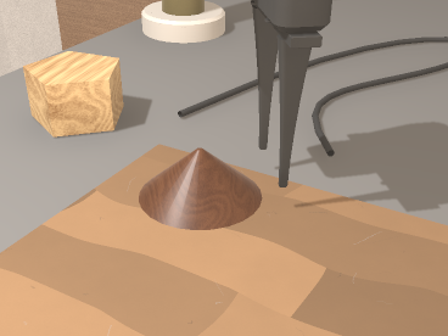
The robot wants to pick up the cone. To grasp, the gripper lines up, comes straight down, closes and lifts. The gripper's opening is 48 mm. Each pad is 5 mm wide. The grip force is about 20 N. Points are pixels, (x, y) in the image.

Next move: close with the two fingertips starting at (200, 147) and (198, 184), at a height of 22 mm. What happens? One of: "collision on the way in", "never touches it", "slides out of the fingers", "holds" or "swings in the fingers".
slides out of the fingers
